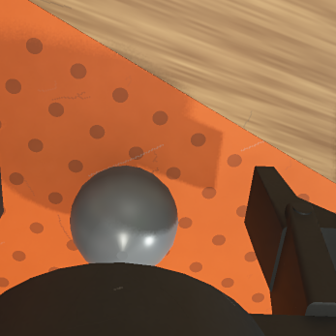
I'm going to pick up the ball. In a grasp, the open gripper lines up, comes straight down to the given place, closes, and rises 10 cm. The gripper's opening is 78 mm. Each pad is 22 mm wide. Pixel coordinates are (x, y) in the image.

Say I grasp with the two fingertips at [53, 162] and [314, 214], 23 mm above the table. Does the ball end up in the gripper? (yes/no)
no
